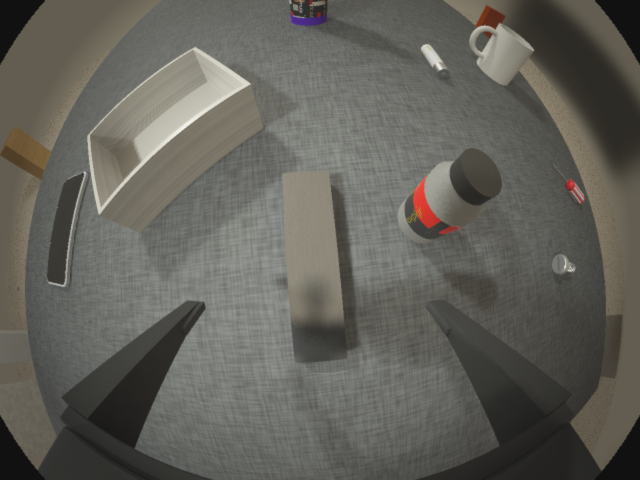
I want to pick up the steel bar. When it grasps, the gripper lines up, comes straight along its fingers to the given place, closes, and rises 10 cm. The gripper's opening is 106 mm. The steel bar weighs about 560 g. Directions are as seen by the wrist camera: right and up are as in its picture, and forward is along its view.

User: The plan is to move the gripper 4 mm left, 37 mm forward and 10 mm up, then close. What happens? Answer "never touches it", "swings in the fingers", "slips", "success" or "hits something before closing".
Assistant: never touches it

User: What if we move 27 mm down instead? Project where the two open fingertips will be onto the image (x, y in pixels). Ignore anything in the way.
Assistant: (211, 354) and (419, 353)

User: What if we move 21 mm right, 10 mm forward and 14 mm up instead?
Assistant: (250, 273) and (451, 270)

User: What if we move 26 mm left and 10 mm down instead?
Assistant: (167, 316) and (374, 327)

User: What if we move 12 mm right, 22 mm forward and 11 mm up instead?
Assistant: (242, 276) and (428, 274)
